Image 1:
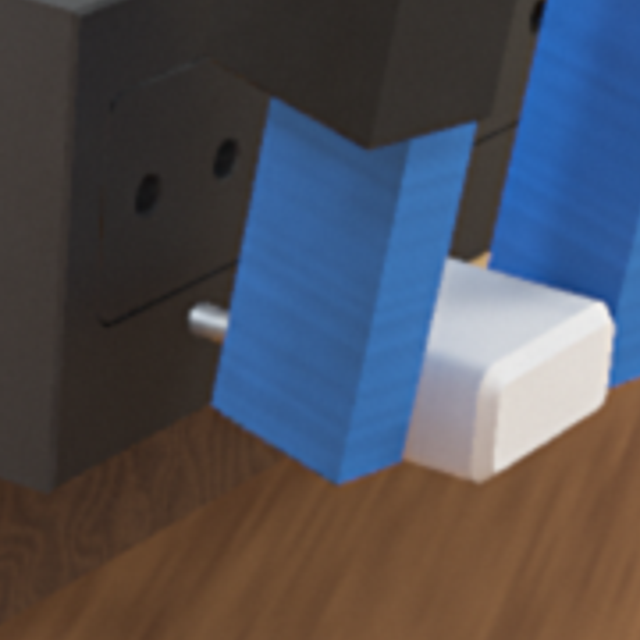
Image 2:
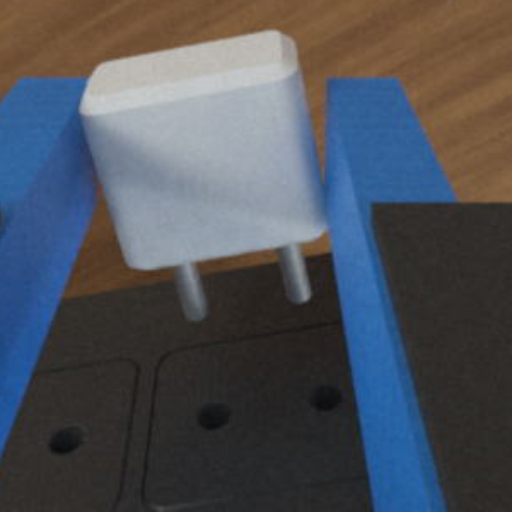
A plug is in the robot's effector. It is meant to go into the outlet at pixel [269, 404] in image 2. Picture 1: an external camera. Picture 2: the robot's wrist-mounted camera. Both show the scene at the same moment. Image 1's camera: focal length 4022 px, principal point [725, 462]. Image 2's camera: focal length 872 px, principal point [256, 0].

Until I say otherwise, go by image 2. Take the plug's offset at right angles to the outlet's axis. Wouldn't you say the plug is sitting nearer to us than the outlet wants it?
No
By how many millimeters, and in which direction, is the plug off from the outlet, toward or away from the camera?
16.4 mm away from the camera
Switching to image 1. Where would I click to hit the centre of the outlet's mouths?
[188, 177]
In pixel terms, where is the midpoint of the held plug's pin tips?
[233, 298]
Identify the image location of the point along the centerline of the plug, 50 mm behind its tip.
[553, 395]
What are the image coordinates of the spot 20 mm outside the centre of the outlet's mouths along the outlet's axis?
[314, 213]
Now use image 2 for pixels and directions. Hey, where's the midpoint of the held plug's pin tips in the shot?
[248, 305]
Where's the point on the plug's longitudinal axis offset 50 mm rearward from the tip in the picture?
[186, 63]
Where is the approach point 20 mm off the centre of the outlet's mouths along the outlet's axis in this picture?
[245, 311]
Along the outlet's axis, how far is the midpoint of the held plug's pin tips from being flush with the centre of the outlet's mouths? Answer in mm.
7.2 mm
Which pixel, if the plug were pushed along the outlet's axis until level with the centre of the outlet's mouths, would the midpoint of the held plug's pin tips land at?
[256, 336]
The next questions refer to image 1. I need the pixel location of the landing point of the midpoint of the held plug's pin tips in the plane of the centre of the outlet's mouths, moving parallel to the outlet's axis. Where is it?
[189, 284]
